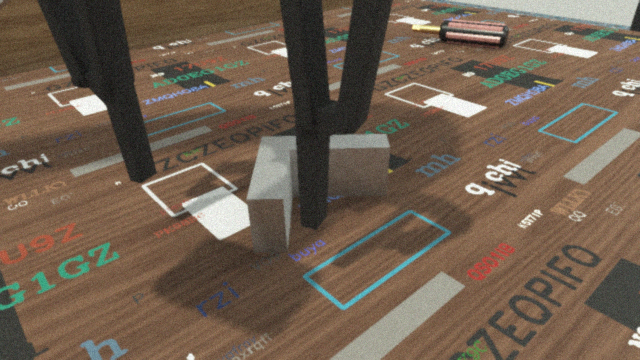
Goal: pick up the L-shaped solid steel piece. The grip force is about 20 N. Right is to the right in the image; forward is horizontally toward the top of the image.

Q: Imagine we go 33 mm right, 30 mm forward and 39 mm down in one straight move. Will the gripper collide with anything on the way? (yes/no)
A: yes
